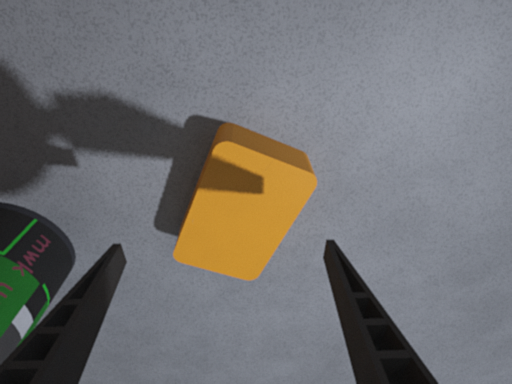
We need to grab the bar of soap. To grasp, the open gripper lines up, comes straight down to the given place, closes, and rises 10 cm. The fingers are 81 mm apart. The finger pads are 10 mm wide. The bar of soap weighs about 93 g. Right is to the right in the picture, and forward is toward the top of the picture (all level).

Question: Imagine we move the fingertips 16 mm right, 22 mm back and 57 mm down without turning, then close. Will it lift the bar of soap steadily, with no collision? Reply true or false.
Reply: false

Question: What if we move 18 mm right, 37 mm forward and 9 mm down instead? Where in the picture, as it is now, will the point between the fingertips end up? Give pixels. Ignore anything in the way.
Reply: (271, 156)

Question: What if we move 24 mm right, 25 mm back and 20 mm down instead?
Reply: (276, 257)

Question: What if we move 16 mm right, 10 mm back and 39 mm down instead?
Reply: (260, 211)

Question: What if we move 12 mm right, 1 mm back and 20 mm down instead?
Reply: (252, 221)

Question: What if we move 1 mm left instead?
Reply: (223, 250)

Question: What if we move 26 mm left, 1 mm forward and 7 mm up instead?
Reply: (156, 263)

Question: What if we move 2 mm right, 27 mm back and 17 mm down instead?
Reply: (233, 265)

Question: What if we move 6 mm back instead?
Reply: (225, 260)
